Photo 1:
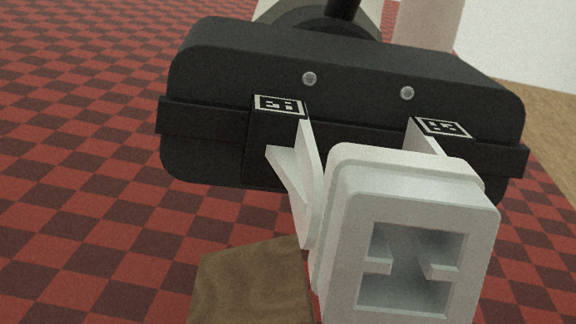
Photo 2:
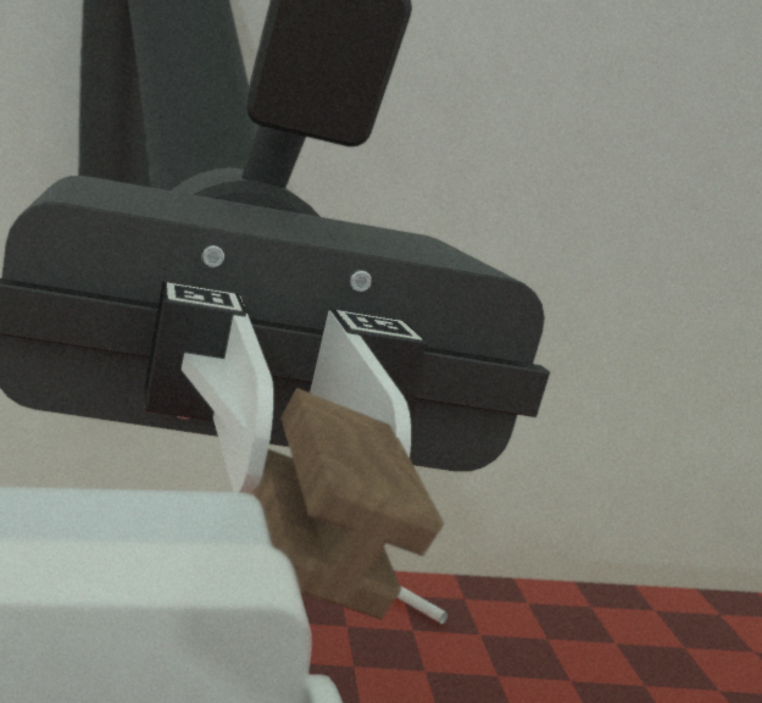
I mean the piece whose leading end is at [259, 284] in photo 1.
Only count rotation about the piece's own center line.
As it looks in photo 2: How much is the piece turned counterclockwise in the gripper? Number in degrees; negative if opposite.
-14

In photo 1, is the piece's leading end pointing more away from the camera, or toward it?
Away

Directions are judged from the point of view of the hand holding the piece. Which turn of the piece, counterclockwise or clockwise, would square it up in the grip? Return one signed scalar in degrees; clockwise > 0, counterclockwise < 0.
+14

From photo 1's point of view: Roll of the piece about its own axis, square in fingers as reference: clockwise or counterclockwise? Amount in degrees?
14 deg counterclockwise

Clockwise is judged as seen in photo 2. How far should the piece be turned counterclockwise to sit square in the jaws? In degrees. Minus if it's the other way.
+14
